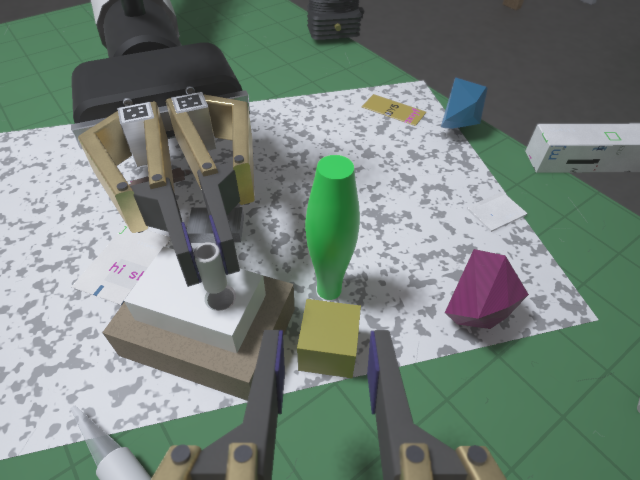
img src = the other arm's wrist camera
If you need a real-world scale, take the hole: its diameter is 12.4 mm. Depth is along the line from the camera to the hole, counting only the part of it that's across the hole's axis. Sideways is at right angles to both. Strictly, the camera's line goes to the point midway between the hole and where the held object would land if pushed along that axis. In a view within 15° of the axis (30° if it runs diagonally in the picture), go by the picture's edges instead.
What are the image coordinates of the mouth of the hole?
x=220, y=297
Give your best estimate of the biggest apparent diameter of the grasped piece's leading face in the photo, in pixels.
24 px
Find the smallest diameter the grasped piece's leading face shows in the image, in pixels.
19 px
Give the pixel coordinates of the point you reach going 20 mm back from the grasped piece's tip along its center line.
x=207, y=255
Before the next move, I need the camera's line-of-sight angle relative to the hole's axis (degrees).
35°
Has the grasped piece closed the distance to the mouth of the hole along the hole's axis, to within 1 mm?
No
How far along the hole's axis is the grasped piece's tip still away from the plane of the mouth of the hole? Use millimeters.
11.2 mm
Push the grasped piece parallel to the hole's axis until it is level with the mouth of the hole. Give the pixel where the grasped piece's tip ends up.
x=219, y=297
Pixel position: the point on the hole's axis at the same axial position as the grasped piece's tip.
x=216, y=283
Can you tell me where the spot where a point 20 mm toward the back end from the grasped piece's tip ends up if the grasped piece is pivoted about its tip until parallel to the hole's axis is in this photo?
x=207, y=255
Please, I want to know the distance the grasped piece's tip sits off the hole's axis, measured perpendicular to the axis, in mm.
0.5 mm
